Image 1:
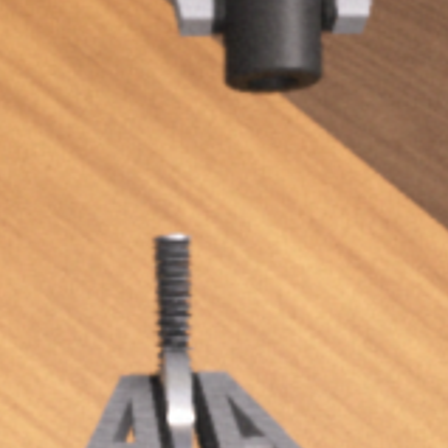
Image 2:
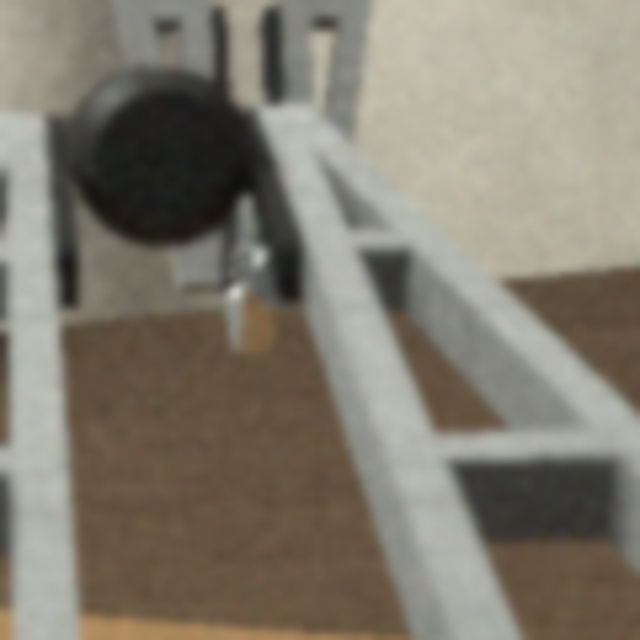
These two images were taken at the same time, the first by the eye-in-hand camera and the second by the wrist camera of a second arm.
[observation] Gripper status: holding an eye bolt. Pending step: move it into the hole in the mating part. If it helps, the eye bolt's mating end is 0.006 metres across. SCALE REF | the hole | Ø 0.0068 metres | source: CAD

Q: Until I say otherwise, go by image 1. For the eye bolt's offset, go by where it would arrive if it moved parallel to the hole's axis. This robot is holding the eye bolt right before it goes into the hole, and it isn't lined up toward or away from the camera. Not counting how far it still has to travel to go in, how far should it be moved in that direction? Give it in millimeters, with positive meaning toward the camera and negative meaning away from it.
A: +11.4 mm
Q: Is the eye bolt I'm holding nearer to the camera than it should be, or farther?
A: It's farther than it should be.
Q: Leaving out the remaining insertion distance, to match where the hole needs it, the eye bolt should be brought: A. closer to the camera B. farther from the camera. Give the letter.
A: A
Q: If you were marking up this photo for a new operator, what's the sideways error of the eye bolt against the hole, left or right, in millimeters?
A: Left, 14.6 mm
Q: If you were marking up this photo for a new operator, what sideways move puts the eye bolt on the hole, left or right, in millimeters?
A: Right, 14.6 mm
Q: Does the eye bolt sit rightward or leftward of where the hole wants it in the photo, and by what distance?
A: Leftward, 14.6 mm
